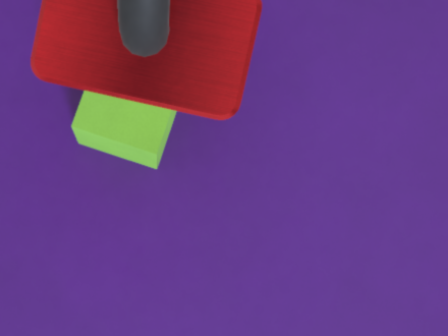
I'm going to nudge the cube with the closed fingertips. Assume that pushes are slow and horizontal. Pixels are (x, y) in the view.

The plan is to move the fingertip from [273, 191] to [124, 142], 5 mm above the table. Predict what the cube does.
It slides, and turns clockwise by about 35° (seen from above).

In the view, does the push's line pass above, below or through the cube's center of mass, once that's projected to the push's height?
Below it

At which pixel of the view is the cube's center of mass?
[129, 108]
